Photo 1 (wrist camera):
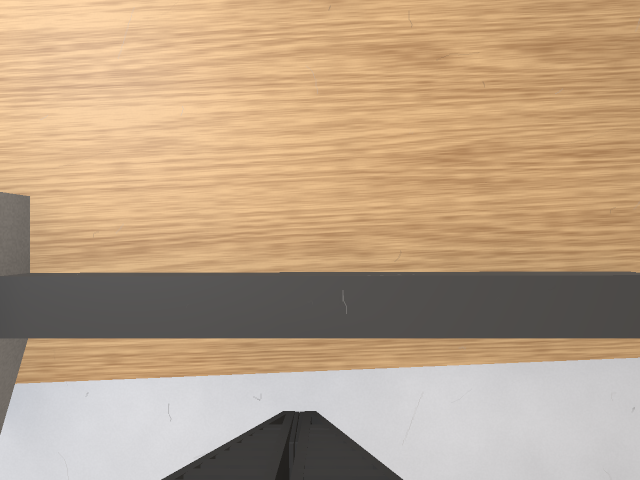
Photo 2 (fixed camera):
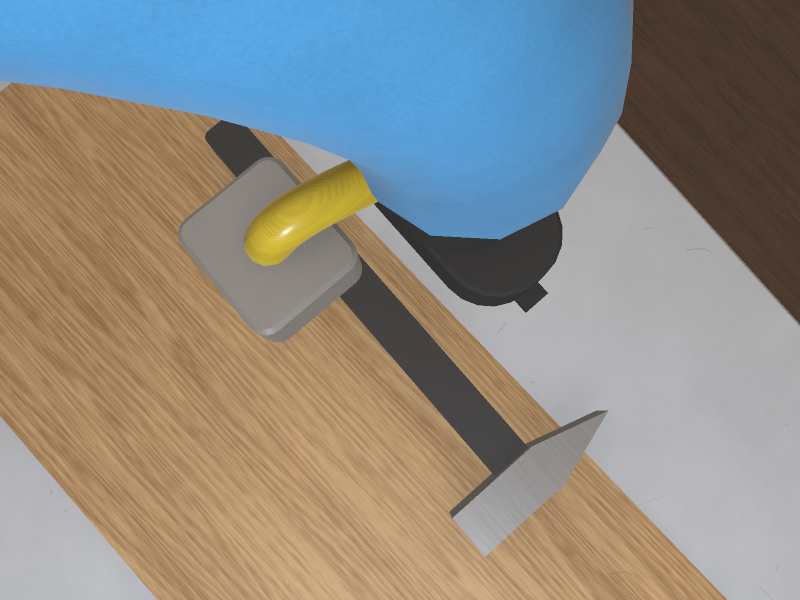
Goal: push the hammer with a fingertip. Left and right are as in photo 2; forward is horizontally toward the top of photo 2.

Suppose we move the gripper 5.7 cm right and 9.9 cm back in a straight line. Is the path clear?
No.
